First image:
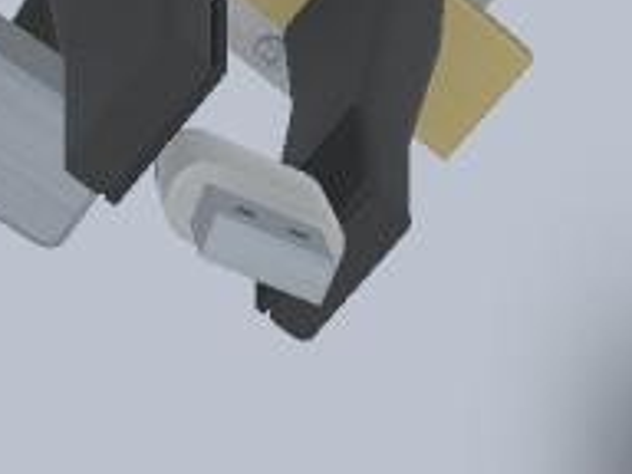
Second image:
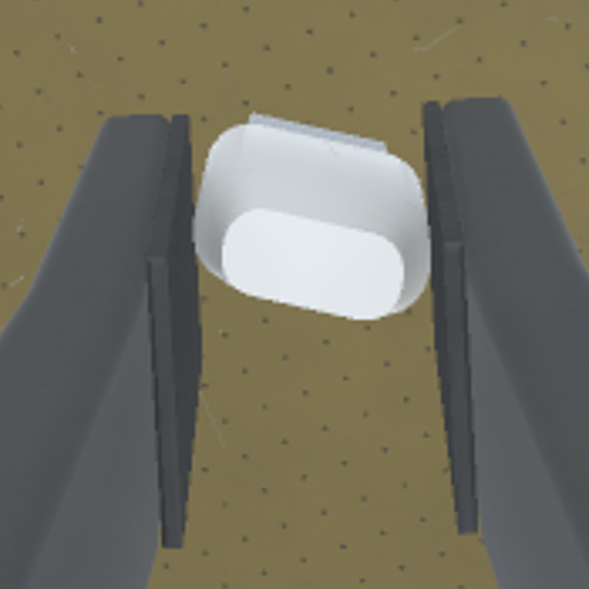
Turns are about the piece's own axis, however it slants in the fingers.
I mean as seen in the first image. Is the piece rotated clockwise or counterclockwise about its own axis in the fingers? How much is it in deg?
15° counterclockwise
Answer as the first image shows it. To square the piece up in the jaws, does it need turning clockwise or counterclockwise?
Clockwise
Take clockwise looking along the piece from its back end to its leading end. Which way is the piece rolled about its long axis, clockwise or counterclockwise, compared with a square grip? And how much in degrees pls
15° clockwise
